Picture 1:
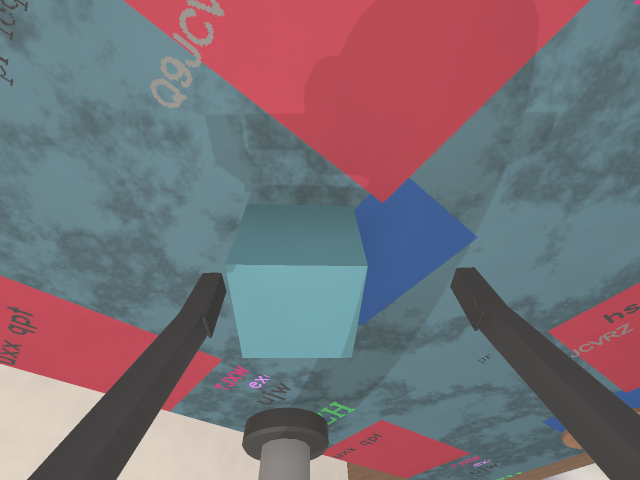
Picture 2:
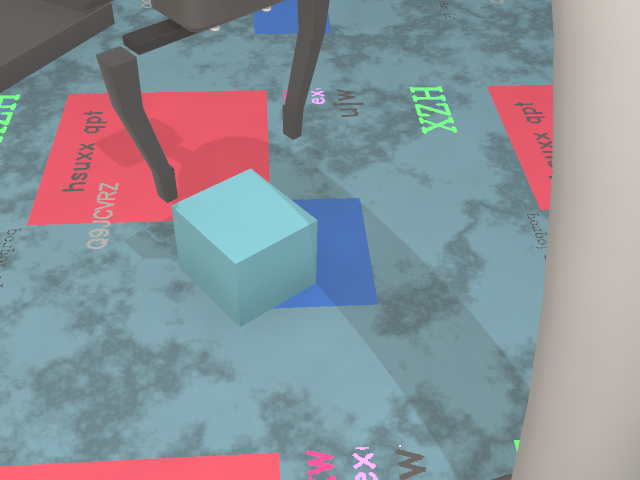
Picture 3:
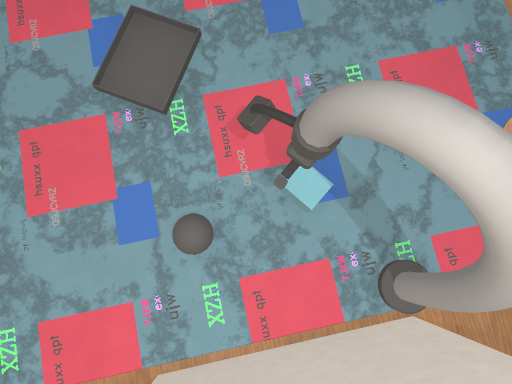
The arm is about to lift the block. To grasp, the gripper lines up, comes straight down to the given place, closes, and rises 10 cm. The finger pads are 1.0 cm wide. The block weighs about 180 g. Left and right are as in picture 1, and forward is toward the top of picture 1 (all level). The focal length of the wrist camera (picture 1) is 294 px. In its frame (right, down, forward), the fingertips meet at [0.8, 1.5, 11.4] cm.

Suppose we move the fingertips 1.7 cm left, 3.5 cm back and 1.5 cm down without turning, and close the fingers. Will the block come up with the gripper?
Yes

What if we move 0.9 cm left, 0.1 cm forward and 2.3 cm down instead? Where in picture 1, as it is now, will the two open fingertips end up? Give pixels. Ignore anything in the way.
[216, 245] and [414, 241]

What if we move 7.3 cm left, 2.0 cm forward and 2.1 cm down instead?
[43, 212] and [267, 208]

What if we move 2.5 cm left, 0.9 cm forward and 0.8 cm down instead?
[159, 252] and [388, 247]

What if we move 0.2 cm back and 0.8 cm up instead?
[219, 301] and [460, 296]

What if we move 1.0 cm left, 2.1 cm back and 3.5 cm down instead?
[227, 264] and [396, 261]

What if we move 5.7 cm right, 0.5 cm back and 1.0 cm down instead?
[366, 272] and [570, 267]

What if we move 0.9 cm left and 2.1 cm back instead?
[212, 318] and [420, 313]
